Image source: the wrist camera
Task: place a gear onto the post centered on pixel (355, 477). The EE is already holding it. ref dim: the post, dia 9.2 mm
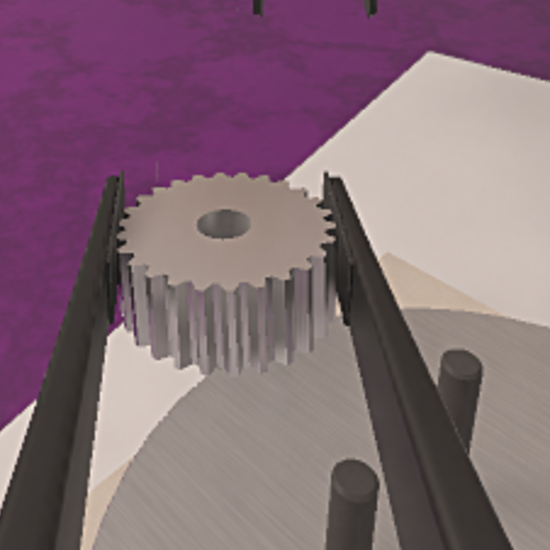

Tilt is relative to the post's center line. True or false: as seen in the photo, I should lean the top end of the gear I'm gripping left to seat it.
False
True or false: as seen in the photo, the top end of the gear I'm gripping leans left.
True
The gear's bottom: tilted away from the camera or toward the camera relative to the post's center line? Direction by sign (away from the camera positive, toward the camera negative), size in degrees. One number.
-6
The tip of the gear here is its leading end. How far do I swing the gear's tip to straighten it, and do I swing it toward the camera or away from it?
6°, away from the camera
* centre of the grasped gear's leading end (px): [228, 300]
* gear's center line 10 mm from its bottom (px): [225, 250]
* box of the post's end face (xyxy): [335, 459, 375, 495]
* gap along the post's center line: 41.8 mm
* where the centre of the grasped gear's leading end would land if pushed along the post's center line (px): [225, 468]
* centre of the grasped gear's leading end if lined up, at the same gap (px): [372, 307]
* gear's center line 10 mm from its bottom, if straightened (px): [228, 254]
